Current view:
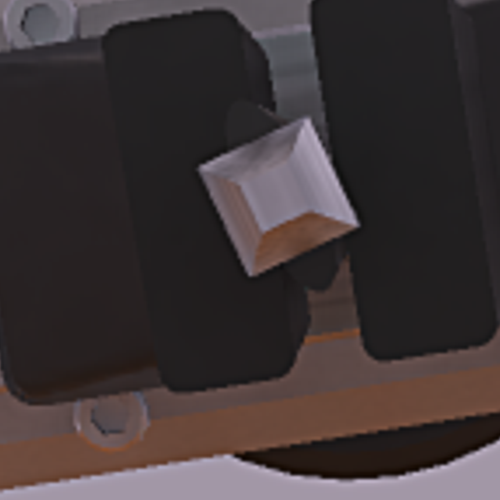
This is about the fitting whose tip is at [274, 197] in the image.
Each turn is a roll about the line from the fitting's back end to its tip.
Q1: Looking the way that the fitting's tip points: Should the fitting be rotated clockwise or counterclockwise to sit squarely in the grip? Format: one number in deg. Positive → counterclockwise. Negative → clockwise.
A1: 16
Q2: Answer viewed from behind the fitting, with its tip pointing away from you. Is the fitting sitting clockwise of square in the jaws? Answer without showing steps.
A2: Yes
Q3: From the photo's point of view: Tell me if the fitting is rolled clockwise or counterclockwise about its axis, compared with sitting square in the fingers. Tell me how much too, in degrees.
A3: Counterclockwise, 16 degrees
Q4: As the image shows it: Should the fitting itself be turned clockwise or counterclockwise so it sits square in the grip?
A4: Clockwise
